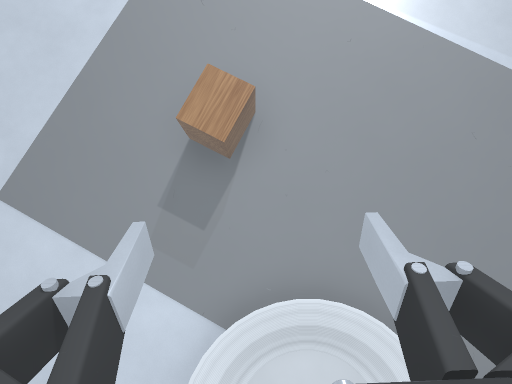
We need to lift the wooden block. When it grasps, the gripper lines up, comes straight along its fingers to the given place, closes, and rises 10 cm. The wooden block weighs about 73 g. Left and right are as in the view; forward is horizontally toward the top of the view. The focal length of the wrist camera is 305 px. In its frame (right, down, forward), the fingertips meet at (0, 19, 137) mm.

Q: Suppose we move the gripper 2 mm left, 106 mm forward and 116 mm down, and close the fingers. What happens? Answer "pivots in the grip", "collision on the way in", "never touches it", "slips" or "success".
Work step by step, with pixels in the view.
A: Open fingertips: (199, 116) and (307, 111)
Their height above the table: 30 mm
Way in: a finger hits the wooden block at (194, 127).
Answer: collision on the way in

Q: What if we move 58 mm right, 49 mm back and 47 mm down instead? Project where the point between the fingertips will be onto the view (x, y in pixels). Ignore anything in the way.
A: (356, 322)

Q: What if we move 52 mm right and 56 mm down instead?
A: (339, 235)
